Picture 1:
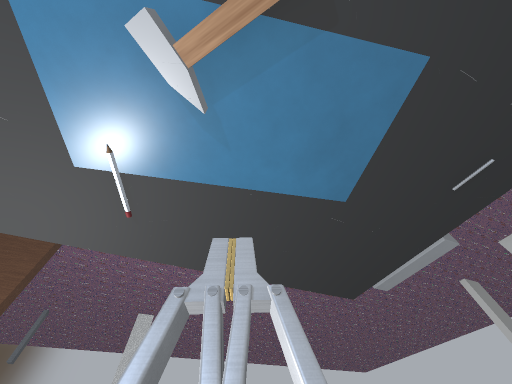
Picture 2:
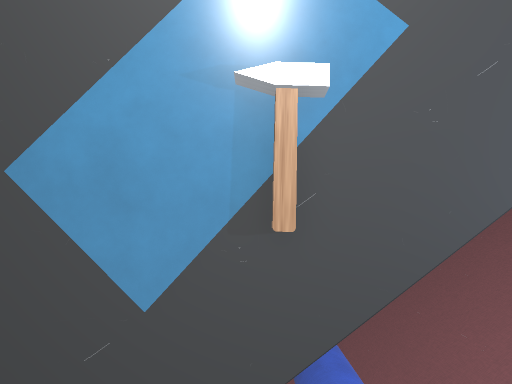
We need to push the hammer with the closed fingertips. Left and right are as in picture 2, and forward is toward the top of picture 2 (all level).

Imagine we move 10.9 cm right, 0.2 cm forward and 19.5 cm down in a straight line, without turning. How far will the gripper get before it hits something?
About 18.8 cm
